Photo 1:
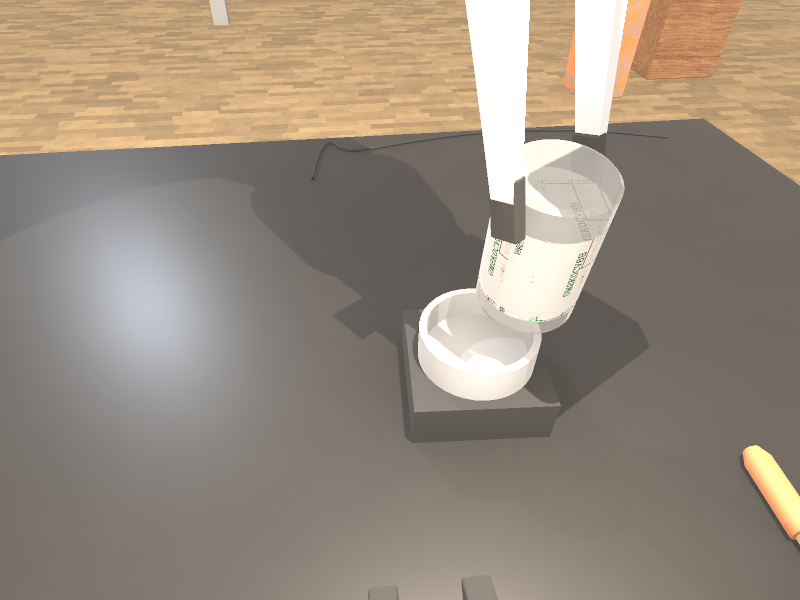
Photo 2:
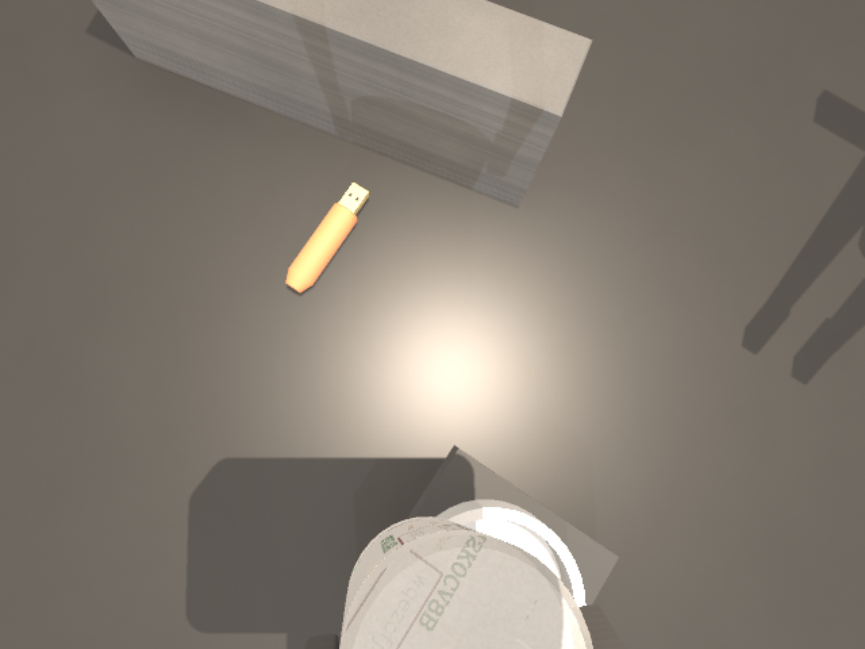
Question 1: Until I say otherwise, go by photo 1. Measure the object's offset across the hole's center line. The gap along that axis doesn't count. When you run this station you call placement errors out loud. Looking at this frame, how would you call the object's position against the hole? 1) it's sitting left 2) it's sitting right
2

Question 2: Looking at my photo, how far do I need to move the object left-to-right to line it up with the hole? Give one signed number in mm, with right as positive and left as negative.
-17.8 mm

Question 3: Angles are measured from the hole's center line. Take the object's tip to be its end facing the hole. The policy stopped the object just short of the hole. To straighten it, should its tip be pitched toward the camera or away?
Its tip should be pitched toward the camera.

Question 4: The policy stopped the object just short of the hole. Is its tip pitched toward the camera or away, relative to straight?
Its tip is pitched away from the camera.

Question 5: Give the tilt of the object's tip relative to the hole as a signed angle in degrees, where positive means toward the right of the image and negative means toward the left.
-2.2°

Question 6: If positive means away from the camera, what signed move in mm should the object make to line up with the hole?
-15.1 mm
